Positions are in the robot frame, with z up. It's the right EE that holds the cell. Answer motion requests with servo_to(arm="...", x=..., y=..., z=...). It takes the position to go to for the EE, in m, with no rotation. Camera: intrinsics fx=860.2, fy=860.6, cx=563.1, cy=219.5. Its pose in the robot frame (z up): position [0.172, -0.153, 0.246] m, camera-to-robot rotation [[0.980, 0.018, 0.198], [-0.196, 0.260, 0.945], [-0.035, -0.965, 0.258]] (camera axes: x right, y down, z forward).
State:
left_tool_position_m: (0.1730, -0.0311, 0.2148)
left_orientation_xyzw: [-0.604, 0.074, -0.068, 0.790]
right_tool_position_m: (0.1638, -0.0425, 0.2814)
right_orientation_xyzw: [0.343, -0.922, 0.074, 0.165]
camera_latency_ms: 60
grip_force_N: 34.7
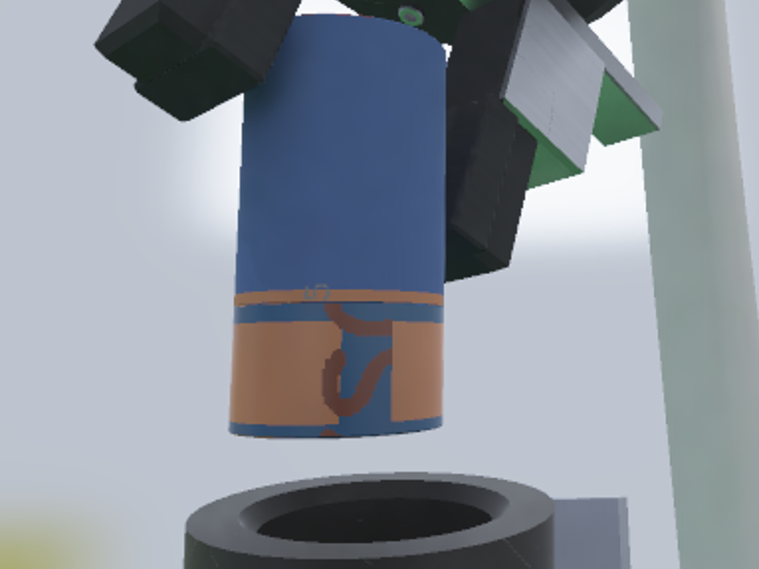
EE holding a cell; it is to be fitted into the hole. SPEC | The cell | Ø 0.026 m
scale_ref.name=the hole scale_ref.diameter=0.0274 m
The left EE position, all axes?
(0.1730, -0.0311, 0.2148)
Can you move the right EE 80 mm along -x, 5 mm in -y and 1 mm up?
servo_to(arm="right", x=0.0838, y=-0.0475, z=0.2824)
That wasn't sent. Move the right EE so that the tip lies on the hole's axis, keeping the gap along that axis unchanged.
servo_to(arm="right", x=0.1689, y=-0.0482, z=0.2804)
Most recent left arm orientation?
[-0.604, 0.074, -0.068, 0.790]
